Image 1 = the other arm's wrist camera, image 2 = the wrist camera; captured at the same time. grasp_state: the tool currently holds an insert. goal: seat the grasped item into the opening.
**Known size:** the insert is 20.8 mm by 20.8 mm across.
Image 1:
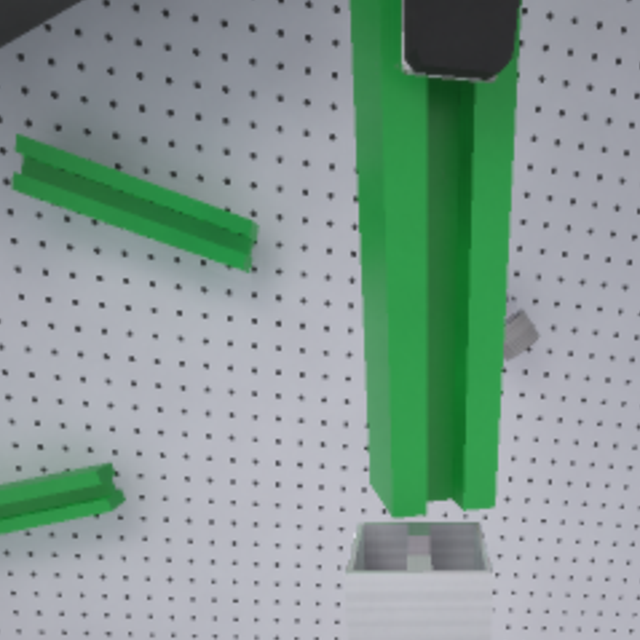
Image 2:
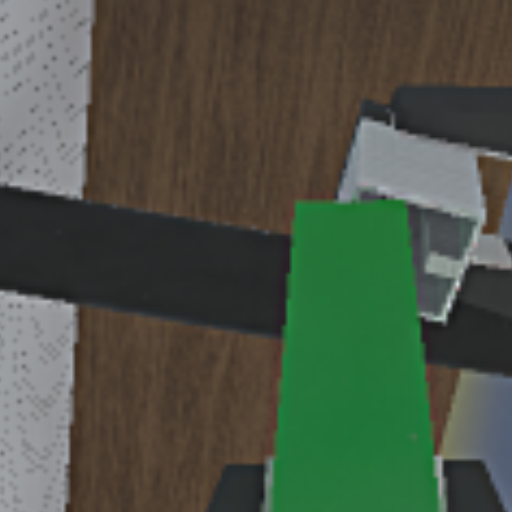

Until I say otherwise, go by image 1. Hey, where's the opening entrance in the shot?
(419, 545)
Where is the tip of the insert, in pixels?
(429, 495)
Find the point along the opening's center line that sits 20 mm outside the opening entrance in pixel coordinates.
(418, 443)
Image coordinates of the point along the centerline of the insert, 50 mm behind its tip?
(430, 219)
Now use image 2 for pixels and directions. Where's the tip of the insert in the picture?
(351, 248)
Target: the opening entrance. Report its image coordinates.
(403, 256)
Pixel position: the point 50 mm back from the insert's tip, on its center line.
(353, 411)
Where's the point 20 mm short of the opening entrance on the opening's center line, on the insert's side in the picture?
(404, 309)
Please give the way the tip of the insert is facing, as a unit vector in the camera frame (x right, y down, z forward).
[-0.02, -0.57, 0.82]
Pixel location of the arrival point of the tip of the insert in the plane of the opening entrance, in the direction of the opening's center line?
(352, 232)
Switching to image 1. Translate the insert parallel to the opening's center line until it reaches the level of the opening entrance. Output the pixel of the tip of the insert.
(429, 525)
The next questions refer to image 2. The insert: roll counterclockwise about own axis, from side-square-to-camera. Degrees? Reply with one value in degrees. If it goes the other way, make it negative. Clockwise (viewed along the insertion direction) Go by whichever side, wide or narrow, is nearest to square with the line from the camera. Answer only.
0
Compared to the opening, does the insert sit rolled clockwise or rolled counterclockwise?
Counterclockwise
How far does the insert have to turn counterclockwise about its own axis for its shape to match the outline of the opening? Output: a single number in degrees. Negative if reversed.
-16
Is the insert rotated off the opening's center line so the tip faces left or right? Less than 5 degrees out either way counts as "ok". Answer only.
ok
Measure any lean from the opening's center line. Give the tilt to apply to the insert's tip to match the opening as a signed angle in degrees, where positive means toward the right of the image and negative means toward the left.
+2°
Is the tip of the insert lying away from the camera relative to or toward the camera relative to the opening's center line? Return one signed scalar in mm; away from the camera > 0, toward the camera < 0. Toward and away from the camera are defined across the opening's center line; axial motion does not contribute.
-5
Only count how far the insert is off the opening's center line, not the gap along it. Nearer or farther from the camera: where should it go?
farther
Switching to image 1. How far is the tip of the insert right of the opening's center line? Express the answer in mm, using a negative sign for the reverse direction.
2
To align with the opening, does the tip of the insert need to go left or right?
Left
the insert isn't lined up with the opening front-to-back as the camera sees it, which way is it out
back, away from the camera
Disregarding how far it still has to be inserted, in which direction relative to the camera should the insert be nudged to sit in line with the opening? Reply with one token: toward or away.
toward
